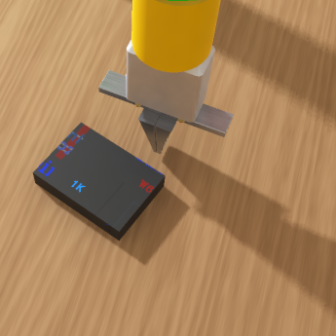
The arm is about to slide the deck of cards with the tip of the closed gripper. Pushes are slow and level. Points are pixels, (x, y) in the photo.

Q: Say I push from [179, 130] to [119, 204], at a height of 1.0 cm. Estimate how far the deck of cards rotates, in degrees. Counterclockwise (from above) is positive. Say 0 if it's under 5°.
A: -44
